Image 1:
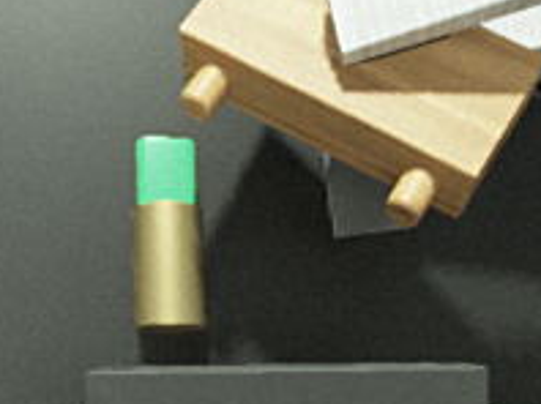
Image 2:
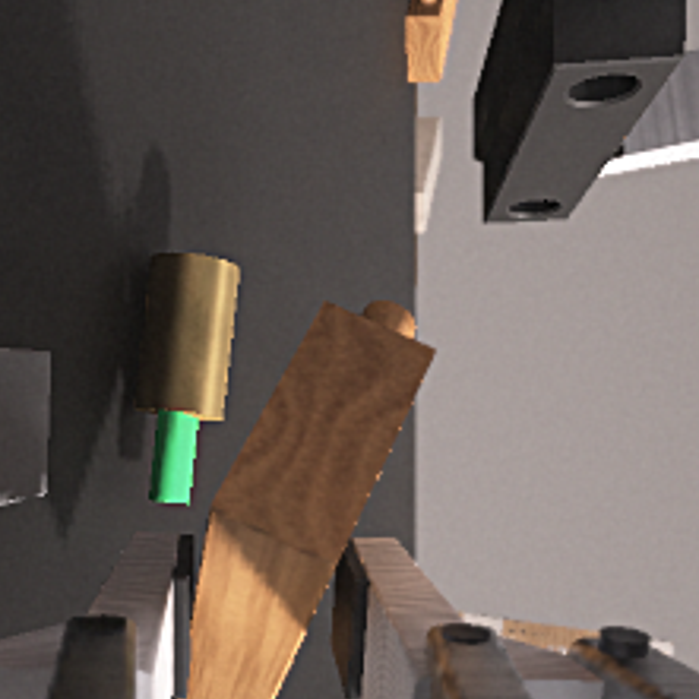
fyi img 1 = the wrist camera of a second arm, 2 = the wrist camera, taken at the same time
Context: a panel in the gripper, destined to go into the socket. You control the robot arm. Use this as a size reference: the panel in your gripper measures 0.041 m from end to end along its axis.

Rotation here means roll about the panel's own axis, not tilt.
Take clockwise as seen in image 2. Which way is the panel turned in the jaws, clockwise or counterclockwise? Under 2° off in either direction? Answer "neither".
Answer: clockwise
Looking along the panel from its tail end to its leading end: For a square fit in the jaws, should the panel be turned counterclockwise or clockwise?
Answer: counterclockwise
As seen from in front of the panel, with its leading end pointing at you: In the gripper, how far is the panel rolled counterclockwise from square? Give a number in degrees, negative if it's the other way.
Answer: 6
